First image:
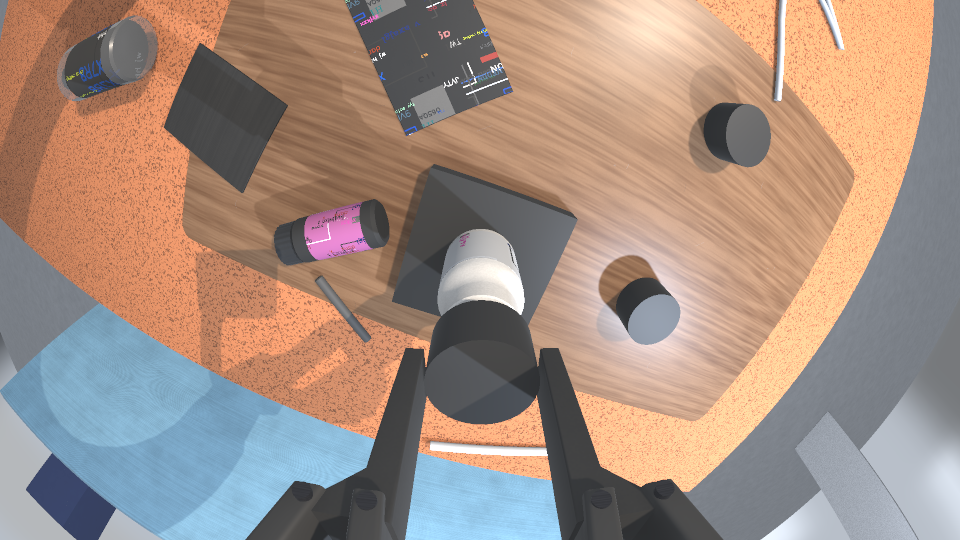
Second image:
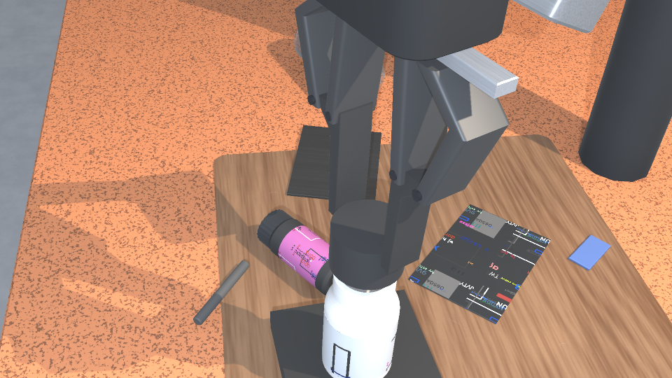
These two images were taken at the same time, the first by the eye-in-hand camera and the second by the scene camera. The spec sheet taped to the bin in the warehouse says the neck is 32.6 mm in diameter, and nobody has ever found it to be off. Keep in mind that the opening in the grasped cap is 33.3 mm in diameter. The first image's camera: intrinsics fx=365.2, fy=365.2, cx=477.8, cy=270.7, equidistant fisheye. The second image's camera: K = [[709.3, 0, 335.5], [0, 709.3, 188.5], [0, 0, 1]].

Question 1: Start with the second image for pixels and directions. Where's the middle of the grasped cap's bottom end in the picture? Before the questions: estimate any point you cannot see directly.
(366, 261)
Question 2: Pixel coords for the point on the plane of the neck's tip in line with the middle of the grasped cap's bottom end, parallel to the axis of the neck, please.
(365, 272)
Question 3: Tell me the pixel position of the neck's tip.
(365, 272)
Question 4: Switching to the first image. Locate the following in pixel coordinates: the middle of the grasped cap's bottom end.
(481, 343)
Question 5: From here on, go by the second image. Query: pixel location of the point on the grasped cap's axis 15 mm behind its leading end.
(368, 240)
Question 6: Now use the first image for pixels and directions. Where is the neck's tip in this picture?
(481, 331)
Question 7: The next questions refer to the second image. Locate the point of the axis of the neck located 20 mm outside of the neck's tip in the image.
(368, 244)
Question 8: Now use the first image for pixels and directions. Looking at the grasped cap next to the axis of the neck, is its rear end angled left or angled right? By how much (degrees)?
0.1° right
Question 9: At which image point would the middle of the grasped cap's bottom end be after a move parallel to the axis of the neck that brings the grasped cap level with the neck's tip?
(481, 331)
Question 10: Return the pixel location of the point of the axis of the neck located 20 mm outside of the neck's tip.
(481, 362)
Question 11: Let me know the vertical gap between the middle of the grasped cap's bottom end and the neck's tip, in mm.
8.1
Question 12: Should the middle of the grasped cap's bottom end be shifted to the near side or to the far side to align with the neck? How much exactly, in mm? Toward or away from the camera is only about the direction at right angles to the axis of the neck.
0.0 mm
